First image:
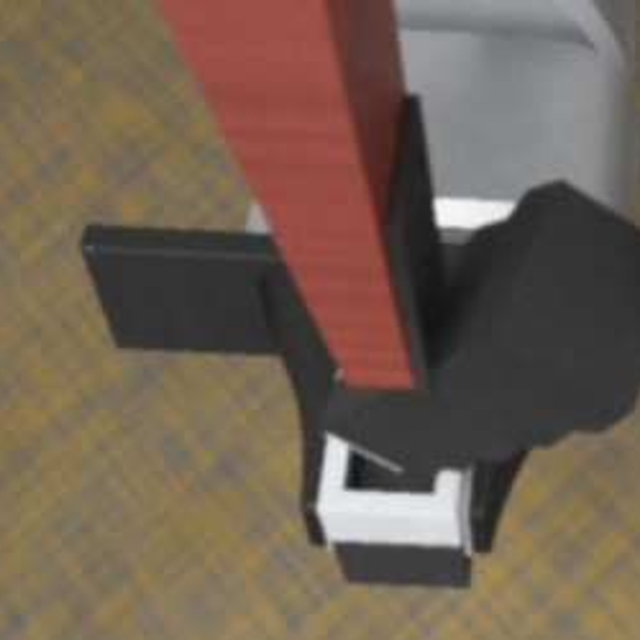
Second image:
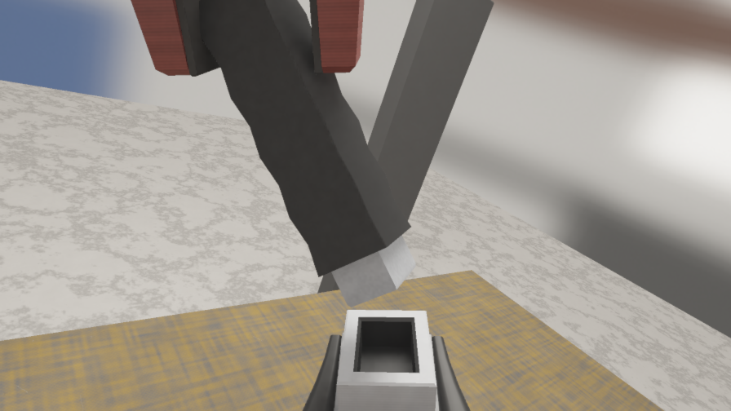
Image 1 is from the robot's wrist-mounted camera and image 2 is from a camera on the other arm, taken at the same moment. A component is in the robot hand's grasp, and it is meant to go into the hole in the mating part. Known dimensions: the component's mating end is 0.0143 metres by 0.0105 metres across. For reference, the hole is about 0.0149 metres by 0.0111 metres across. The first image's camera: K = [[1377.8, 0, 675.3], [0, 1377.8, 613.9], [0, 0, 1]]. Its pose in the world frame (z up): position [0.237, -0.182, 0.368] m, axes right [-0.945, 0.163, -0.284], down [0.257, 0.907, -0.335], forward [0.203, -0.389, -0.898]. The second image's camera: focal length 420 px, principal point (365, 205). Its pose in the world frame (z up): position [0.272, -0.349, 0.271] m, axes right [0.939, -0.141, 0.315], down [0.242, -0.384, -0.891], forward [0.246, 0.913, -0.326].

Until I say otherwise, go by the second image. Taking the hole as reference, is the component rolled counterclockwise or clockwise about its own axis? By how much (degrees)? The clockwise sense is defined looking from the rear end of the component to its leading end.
15 deg clockwise
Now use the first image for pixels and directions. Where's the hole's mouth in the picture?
(395, 440)
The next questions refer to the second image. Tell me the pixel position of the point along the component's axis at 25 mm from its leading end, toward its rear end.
(328, 172)
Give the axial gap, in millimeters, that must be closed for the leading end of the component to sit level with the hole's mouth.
12.4 mm
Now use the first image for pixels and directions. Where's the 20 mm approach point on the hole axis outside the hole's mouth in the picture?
(373, 355)
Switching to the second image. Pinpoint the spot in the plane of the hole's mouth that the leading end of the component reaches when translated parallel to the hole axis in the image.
(385, 336)
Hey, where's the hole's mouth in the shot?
(386, 342)
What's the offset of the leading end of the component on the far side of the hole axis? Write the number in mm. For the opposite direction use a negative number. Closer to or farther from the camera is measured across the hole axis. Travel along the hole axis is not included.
+1.9
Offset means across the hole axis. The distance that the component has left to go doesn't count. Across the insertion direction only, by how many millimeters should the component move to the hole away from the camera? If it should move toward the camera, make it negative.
-1.9 mm
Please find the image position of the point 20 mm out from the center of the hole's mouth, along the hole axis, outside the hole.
(386, 256)
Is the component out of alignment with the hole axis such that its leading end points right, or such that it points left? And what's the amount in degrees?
26 deg right
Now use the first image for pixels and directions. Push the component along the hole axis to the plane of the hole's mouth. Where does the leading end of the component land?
(395, 452)
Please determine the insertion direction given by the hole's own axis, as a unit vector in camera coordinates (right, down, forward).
[-0.05, 0.40, 0.91]
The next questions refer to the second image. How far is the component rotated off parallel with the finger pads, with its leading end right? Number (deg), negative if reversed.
+26
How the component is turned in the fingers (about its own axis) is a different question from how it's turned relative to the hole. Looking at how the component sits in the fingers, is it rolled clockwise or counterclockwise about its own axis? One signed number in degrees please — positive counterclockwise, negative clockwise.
-20
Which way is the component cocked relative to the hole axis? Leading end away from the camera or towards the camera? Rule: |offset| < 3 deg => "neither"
Towards
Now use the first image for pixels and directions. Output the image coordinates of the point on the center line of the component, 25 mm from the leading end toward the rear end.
(447, 370)
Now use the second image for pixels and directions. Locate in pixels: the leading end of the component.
(384, 286)
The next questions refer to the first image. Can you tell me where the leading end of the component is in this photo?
(382, 403)
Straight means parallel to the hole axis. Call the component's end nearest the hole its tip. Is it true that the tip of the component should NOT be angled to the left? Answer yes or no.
yes
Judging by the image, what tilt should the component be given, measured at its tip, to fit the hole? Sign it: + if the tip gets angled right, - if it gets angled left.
18°
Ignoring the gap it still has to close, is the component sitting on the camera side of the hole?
Yes
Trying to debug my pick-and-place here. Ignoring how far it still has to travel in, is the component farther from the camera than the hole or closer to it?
Closer
